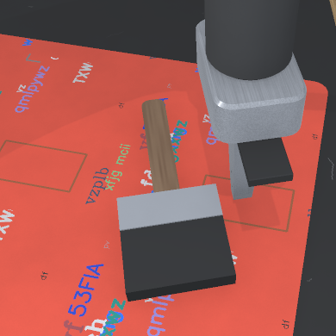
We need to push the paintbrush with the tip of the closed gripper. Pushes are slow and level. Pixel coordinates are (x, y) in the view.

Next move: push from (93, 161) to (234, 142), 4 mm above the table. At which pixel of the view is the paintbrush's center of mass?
(169, 208)

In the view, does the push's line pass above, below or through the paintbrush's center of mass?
Above it

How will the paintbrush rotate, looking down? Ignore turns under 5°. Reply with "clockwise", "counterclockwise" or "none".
clockwise
